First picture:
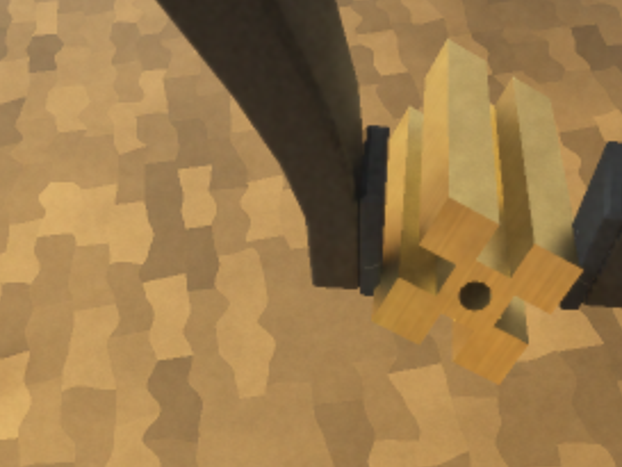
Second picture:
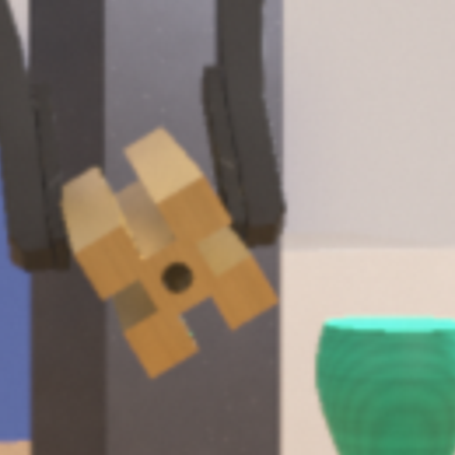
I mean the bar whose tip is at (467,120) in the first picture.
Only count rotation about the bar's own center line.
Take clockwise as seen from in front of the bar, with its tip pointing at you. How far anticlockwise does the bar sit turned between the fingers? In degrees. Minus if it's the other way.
25
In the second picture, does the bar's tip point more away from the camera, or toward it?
Toward
